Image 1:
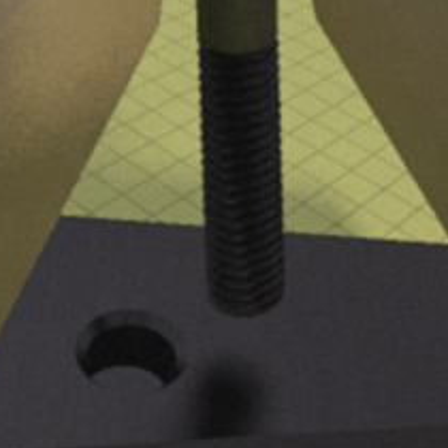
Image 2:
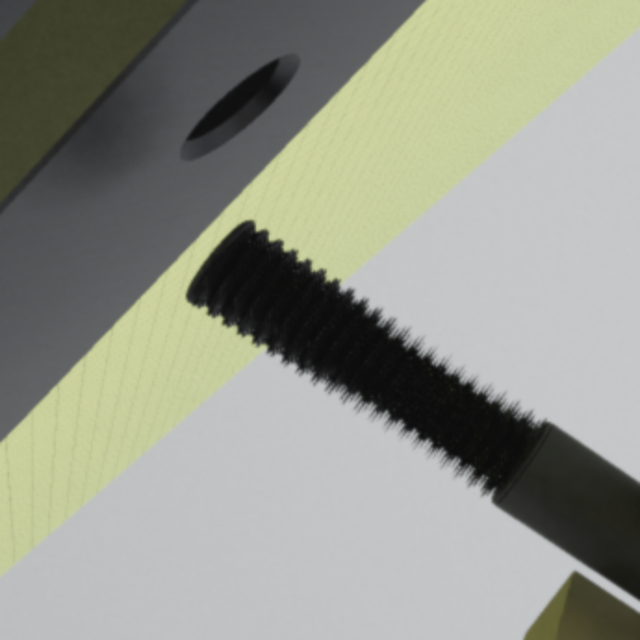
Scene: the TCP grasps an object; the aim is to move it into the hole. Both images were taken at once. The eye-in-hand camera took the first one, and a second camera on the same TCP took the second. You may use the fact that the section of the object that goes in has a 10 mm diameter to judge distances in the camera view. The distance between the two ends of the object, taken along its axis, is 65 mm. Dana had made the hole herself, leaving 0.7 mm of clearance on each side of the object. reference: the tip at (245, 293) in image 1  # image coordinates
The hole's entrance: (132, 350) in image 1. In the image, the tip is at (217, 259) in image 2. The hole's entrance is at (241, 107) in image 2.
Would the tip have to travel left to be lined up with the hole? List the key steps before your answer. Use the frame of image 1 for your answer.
Tip at (245, 293), hole at (132, 350)
Gap along the axis ≈ 7.3 mm
Pushed straight in, it lands at (238, 342)
Its miss has a component of 104.0 px right
Scale that way ≈ 8.11 px/mm
Offset = 104.0 / 8.11 = 12.8 mm
Final answer: yes
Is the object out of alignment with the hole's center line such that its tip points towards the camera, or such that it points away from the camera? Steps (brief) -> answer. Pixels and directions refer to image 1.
If it were straight, the object would be seen about 51° from end-on
It's seen about 54° from end-on
Its back end leans 54 - 51 = 3° away from the camera, so its tip points towards the camera
Final answer: towards
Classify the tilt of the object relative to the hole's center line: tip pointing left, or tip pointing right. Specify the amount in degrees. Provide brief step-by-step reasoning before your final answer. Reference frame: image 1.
Tip at (245, 293)
30 mm back along its center line: (238, 68)
If it were straight, that would be at (279, 76)
The difference has a component of 41.4 px left
At about 8.47 px/mm, that's 41.4 / 8.47 = 4.9 mm
Its back end leans asin(4.9 / 30) = 9° that way, so its tip points right
Final answer: right, 9 degrees
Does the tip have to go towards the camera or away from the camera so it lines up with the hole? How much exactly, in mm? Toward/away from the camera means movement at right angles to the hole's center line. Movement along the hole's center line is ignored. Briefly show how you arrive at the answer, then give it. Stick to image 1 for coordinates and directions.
Image 1: tip at (245, 293), hole at (132, 350)
Image 2: tip at (217, 259), hole at (241, 107)
Let g be the gap along the axis, d the offset away from image 1's camera, and s the offset to the right in image 1
s ≈ 12.8 mm
In image 1 it looks 7.4 mm out along the axis: 0.74 g + 0.67 d - 0.03 s = 7.4
In image 2 it looks 8.6 mm out along the axis: 0.97 g + 0.23 d + 0.06 s = 8.6
Solving: g = 7.2 mm, d = 3.7 mm
Final answer: towards, 3.7 mm
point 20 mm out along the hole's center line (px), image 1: (150, 208)
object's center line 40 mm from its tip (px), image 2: (568, 494)
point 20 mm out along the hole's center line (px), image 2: (403, 264)
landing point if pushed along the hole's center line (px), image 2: (159, 203)
